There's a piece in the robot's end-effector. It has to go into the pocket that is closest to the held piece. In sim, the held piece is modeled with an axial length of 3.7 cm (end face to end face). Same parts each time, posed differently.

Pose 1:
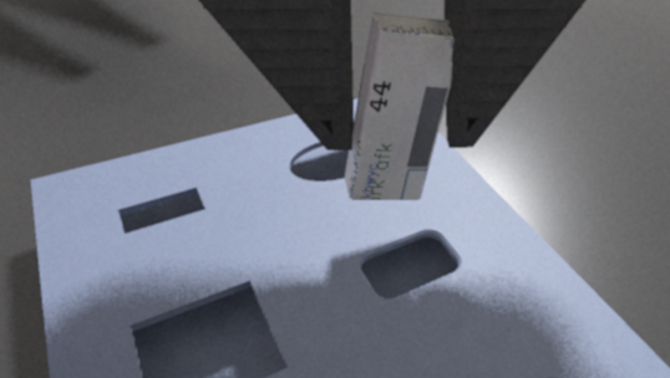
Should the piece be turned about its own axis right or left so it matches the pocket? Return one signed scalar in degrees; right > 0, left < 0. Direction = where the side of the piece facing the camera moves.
16
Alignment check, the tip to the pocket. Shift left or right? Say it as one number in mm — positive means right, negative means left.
6.5
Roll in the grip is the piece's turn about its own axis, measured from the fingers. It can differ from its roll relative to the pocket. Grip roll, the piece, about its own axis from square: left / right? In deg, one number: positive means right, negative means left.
13

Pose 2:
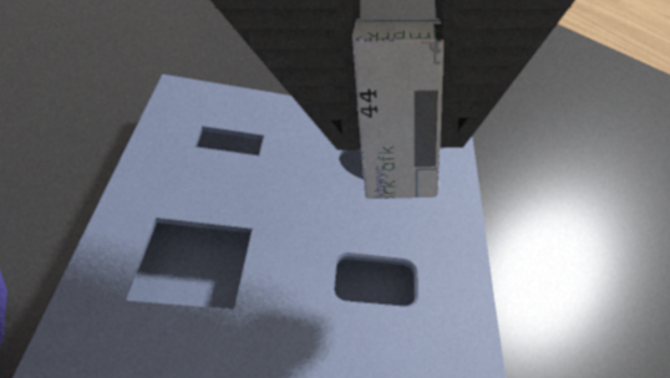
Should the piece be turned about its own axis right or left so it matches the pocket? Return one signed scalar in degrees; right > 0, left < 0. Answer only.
0
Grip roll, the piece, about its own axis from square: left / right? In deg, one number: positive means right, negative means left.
0
